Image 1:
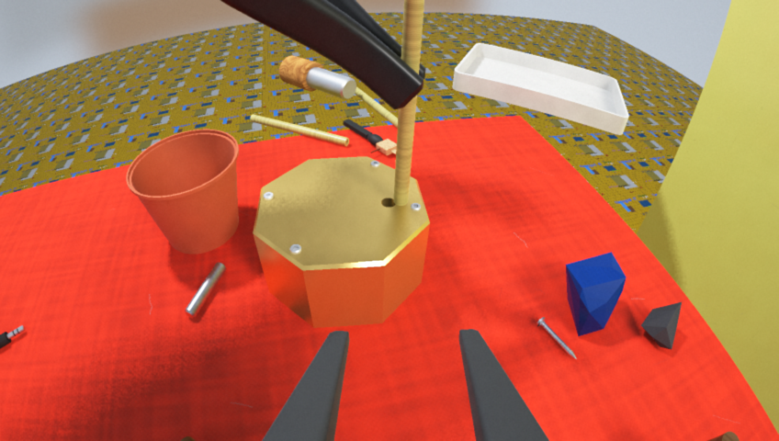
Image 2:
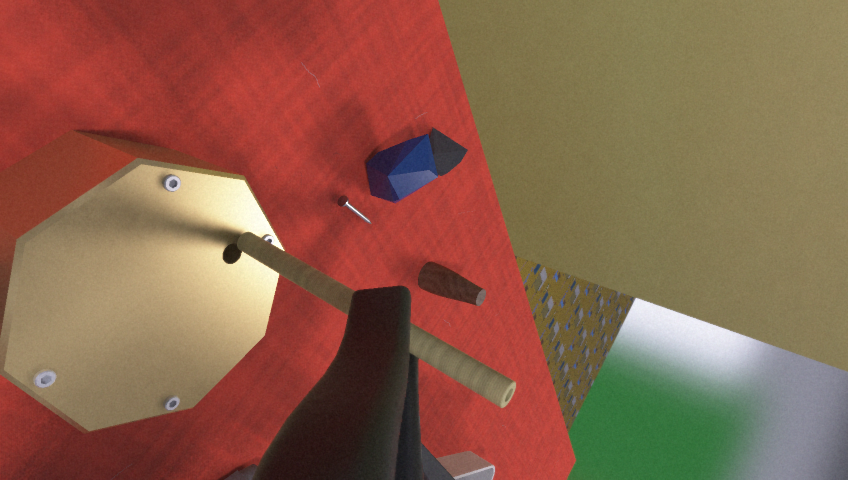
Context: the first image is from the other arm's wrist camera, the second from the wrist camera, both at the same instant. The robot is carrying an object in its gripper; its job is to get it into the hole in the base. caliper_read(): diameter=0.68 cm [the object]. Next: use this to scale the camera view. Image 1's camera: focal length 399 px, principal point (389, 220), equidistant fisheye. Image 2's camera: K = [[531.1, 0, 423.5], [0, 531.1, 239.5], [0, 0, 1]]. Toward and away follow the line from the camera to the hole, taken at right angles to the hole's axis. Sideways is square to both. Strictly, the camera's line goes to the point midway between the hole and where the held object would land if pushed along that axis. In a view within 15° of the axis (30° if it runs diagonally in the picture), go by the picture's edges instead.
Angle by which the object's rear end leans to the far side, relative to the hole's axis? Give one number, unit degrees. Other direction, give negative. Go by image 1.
-5
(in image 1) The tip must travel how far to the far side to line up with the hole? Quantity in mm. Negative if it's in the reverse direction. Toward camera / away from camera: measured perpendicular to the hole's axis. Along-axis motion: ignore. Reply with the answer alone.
-1
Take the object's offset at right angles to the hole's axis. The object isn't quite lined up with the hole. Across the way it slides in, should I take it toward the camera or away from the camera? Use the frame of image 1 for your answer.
toward
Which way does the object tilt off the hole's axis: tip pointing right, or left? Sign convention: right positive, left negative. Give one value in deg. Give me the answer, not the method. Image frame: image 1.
0
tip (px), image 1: (400, 200)
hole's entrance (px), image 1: (388, 202)
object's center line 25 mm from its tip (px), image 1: (403, 159)
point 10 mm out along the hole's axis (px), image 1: (389, 185)
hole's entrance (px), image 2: (232, 253)
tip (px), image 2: (246, 241)
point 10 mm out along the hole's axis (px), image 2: (250, 263)
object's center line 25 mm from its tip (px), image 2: (297, 271)
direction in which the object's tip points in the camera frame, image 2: [-0.79, -0.36, 0.50]
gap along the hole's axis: 0 mm
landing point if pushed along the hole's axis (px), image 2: (245, 241)
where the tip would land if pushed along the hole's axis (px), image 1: (400, 201)
